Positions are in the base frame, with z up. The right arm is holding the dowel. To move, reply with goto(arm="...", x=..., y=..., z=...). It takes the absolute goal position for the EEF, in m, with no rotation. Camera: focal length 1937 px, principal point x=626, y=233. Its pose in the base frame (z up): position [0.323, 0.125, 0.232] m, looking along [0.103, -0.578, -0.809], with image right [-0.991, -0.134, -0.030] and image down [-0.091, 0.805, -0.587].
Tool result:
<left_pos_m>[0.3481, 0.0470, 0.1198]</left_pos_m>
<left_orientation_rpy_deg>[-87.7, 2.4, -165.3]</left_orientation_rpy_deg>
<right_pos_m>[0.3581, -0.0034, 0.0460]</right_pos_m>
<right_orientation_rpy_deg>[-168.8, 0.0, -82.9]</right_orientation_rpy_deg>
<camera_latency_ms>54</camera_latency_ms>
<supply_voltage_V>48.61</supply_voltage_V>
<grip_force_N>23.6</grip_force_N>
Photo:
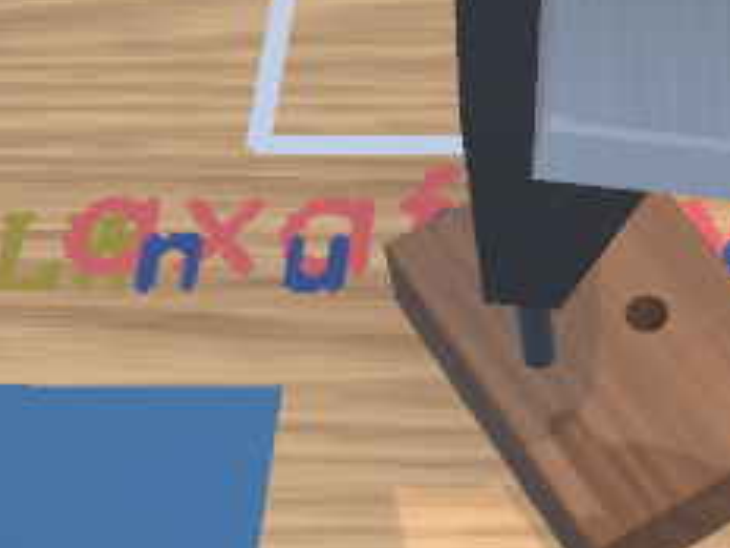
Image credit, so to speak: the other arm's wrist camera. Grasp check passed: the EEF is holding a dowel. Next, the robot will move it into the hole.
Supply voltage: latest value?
48.61 V

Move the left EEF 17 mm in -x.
goto(arm="left", x=0.3311, y=0.0470, z=0.1198)
